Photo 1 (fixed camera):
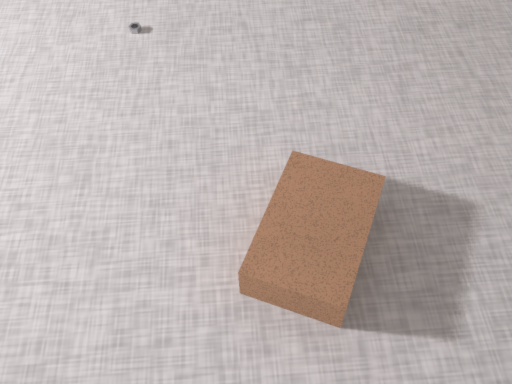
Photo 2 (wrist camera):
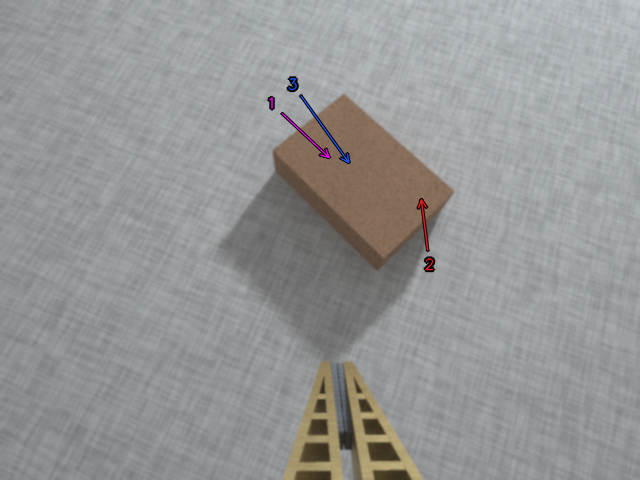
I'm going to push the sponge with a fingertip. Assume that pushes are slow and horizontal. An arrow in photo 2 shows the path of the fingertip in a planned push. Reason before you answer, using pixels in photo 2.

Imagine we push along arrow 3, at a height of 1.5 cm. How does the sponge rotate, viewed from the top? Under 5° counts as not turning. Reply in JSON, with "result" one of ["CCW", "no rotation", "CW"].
Center of mass: (360, 180)
Path: (300, 95) to (348, 162)
The line of the push goes through the center of mass.
That leaves almost no lever to turn it.
Answer: {"result": "no rotation"}
